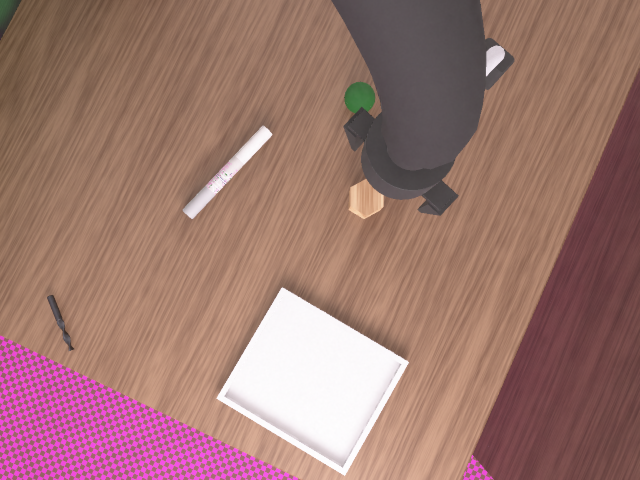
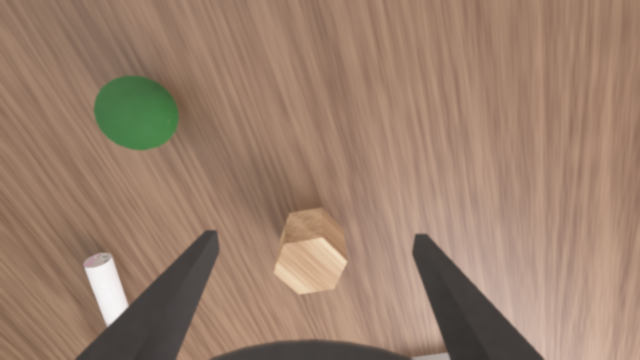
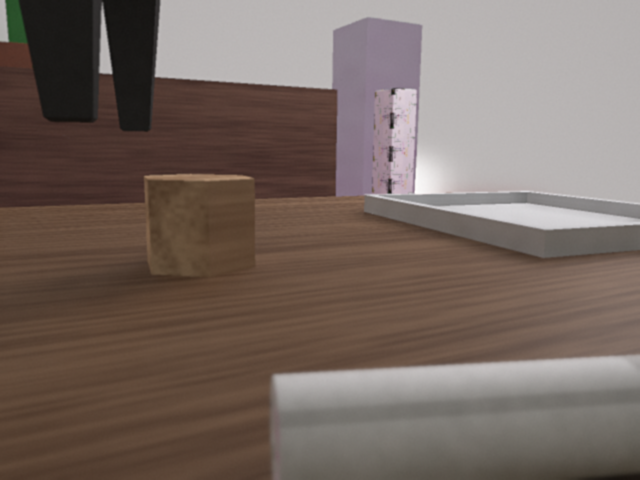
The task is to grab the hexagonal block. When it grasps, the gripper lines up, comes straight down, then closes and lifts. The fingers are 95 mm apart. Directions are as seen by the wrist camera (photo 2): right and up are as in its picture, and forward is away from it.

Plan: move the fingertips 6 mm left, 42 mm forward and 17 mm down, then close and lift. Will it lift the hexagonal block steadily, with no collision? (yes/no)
yes

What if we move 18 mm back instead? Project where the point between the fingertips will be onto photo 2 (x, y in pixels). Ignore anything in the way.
[315, 249]

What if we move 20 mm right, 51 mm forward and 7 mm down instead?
[348, 236]
